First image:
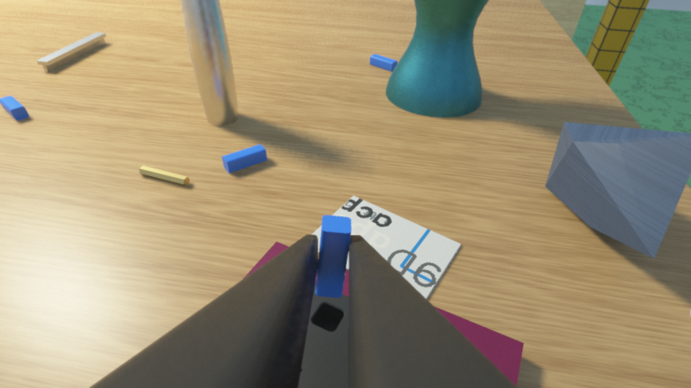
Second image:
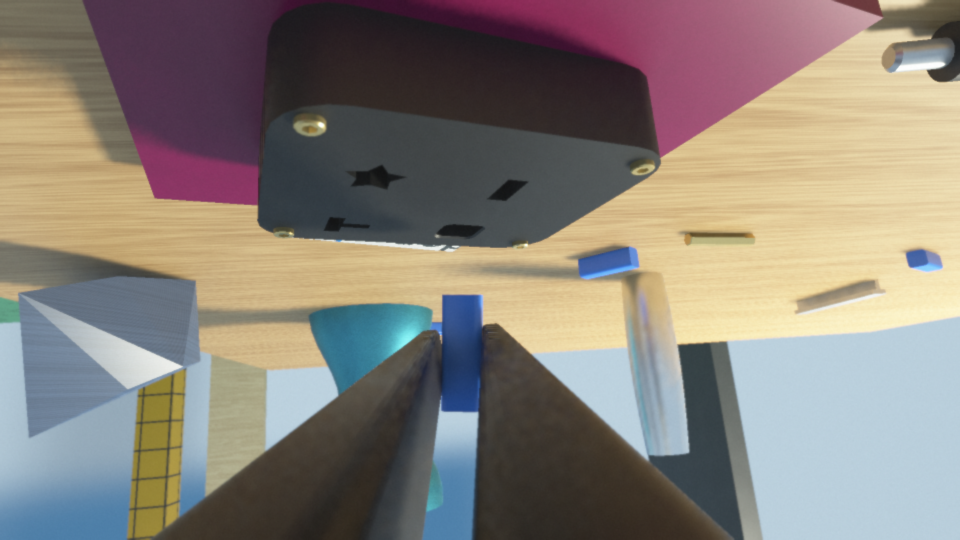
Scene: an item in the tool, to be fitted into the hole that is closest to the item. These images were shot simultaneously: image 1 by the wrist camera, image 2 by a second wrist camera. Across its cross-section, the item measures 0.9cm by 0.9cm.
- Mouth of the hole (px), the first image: (328, 316)
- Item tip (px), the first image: (329, 287)
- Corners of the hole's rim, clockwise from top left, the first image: (323, 301), (346, 311), (333, 332), (309, 321)
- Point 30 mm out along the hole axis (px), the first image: (327, 260)
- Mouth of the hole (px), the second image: (459, 232)
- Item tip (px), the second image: (462, 295)
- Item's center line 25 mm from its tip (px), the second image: (462, 404)
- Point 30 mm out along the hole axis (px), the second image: (468, 360)
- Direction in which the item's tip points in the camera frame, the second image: [0.00, -1.00, 0.06]
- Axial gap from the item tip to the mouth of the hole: 14.9 mm
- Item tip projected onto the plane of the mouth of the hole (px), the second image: (458, 233)
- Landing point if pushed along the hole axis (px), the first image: (329, 313)
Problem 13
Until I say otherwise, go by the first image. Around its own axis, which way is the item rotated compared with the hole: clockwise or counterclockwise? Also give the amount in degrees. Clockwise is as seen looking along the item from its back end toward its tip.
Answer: Counterclockwise, 26.4°
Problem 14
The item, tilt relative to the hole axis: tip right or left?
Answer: Left
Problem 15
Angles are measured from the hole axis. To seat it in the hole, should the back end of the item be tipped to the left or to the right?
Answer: left
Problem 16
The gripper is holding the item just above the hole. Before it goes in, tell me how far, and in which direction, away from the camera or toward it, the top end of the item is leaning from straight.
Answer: 9.7 degrees, away from the camera
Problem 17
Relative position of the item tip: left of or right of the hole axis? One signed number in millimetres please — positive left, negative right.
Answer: -0.4
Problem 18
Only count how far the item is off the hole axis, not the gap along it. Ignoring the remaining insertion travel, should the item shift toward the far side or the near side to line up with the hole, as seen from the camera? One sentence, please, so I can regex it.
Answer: It should shift toward the near side.
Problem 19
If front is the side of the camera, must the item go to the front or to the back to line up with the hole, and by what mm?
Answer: To the front, 1.3 mm.
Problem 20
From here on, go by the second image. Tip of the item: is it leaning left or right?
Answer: Right.
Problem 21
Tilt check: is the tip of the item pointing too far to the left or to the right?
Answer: right
